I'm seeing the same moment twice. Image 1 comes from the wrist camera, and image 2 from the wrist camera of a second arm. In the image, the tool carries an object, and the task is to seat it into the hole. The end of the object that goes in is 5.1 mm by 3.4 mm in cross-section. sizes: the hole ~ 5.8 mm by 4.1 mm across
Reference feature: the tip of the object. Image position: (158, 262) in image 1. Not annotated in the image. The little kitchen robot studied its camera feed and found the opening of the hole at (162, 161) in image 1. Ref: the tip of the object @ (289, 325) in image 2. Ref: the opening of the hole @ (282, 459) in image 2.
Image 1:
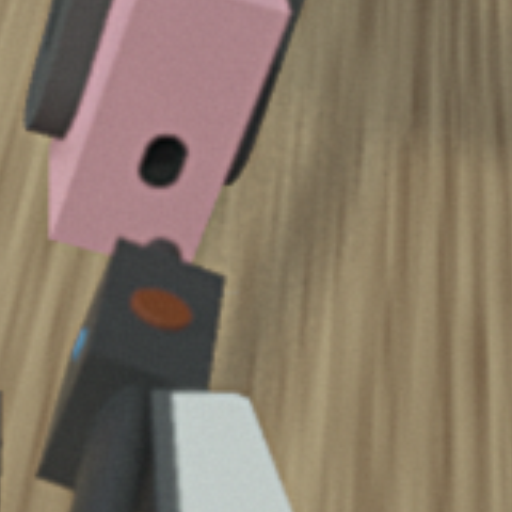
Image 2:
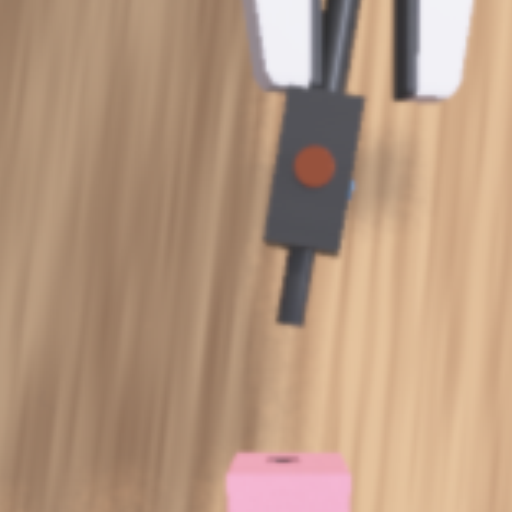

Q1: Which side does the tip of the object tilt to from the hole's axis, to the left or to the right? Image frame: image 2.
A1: Left
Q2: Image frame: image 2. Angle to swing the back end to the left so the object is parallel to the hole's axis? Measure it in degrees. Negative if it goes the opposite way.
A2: +9
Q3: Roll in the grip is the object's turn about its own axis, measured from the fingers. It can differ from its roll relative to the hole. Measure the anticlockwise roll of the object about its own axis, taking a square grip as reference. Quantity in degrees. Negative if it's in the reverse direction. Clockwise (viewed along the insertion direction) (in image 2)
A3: -19
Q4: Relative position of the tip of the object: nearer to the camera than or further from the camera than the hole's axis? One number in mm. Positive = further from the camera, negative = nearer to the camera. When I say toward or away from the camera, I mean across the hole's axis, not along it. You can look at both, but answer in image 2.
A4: +1
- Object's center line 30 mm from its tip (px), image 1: (114, 462)
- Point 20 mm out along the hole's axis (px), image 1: (176, 276)
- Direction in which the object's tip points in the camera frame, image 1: [0.14, -0.40, 0.91]
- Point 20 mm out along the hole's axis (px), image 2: (282, 291)
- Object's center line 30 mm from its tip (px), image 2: (331, 70)
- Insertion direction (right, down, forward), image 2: [0.00, 0.99, 0.13]
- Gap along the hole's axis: 16 mm
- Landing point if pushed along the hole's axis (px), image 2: (289, 458)
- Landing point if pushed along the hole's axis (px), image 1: (149, 171)
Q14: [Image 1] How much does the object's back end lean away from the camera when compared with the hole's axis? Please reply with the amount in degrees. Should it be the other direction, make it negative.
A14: -4
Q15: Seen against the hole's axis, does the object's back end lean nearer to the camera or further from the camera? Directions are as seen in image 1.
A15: Nearer
